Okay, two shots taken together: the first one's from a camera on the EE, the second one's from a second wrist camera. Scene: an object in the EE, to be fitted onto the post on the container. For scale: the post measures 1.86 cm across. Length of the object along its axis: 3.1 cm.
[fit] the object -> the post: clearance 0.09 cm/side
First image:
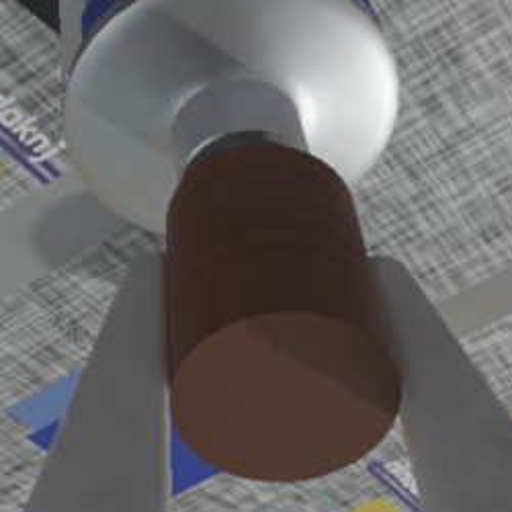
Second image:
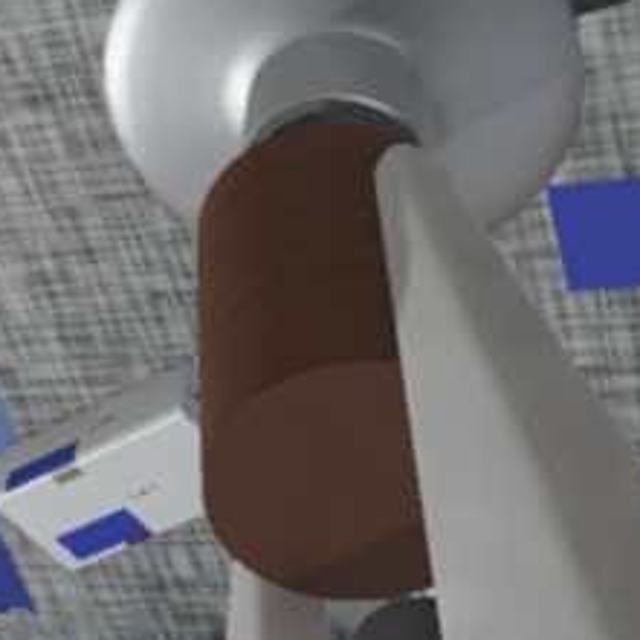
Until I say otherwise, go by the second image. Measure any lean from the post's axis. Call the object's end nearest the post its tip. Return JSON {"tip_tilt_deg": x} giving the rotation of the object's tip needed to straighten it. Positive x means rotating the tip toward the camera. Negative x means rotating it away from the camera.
{"tip_tilt_deg": 2.5}
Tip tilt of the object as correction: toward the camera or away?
As correction, the tip should be tilted 2.5° toward the camera.
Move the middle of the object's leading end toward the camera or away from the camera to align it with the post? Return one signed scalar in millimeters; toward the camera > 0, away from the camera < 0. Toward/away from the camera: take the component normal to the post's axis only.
0.5
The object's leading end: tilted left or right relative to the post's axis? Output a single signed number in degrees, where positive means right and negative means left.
-6.7
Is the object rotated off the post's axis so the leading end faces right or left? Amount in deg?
6.7 degrees left
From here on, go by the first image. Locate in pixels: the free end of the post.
[247, 182]
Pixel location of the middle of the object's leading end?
[260, 222]
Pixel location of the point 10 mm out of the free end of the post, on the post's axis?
[258, 234]
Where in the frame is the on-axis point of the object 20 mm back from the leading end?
[275, 330]
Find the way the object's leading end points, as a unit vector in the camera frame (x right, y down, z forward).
[0.00, -0.47, 0.88]
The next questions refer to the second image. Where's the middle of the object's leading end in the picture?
[330, 233]
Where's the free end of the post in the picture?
[335, 175]
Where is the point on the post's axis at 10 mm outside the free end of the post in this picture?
[331, 244]
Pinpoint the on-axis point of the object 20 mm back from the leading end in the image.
[351, 386]
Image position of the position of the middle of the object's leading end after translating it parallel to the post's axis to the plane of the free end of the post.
[332, 180]
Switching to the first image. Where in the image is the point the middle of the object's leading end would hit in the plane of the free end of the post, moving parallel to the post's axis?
[251, 182]
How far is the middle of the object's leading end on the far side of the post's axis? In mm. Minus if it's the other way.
0.1
